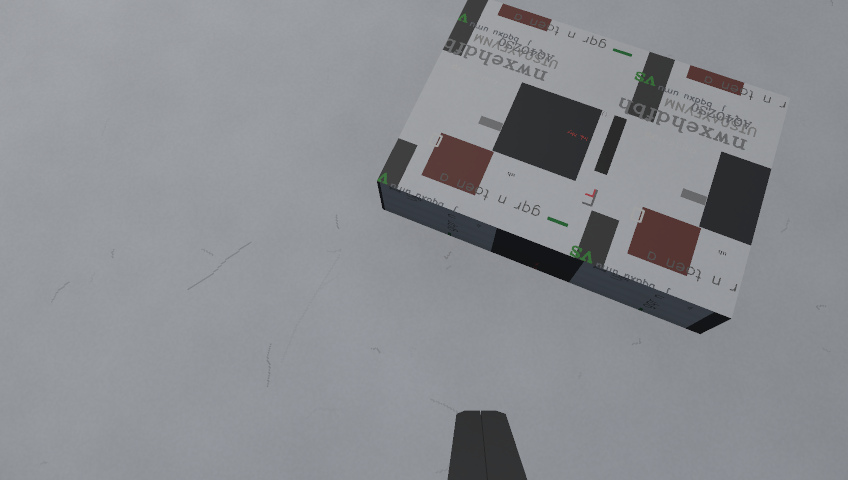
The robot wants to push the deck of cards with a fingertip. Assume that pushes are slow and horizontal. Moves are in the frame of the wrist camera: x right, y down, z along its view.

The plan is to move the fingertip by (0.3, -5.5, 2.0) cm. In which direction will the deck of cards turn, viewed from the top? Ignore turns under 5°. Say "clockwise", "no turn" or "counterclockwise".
clockwise

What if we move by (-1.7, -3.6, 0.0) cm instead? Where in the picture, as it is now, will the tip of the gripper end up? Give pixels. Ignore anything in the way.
(401, 255)

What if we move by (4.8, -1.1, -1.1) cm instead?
(721, 380)
